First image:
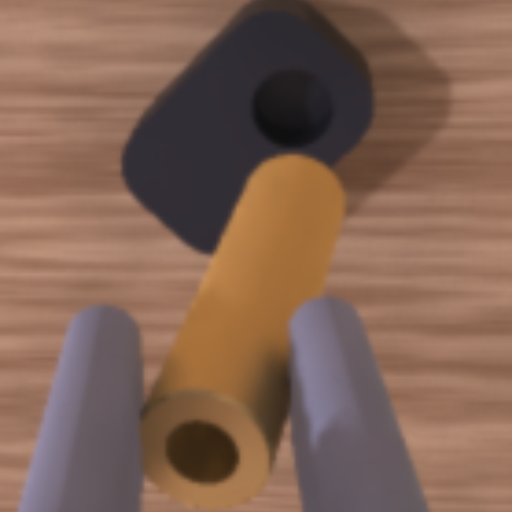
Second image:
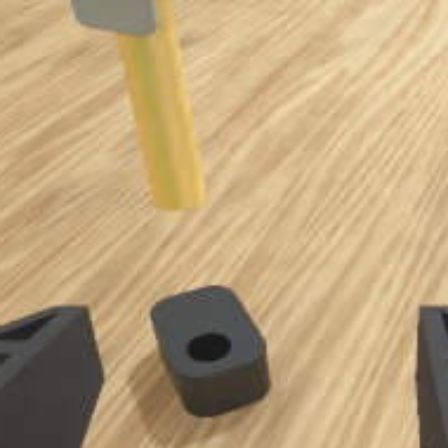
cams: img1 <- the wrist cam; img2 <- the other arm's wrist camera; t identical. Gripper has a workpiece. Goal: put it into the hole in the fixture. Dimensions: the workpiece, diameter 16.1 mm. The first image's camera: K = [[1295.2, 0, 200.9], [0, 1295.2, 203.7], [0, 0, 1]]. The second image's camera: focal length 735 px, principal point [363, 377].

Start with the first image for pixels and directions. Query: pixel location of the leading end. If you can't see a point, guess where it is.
[294, 202]
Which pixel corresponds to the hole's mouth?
[292, 108]
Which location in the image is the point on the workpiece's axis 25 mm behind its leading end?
[268, 273]
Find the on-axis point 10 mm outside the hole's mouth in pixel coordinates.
[290, 122]
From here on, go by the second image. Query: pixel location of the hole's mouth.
[208, 347]
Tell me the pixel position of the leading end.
[180, 200]
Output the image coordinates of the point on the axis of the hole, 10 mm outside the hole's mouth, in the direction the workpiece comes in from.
[204, 326]
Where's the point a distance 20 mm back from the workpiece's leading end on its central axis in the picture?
[167, 135]
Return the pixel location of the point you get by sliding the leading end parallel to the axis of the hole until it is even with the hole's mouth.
[209, 352]
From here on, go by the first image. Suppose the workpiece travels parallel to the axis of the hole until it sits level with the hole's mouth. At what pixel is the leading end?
[305, 100]
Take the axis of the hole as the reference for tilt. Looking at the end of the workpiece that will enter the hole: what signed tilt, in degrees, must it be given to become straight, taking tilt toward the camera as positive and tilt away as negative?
-5.5°
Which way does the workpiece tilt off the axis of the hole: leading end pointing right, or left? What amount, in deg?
6.0 degrees right
